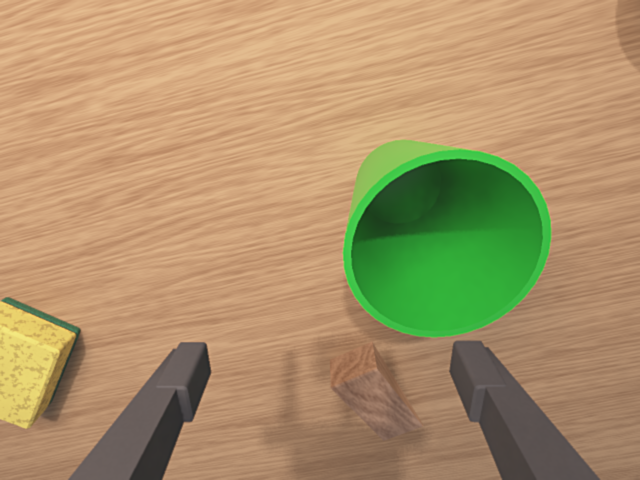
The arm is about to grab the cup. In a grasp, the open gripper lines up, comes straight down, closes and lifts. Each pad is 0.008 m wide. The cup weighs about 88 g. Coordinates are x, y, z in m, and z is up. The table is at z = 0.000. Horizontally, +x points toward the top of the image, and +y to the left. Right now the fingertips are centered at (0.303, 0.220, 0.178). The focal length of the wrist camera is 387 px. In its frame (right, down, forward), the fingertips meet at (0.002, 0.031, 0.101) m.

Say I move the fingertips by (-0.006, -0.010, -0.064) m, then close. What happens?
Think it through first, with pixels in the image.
Open fingertips: (278, 266) and (428, 265)
Their height above the table: 0.114 m
Way in: clear.
Between the pads: nothing. They close 0.004 m short of it.
Answer: The fingers miss it, and close on air.
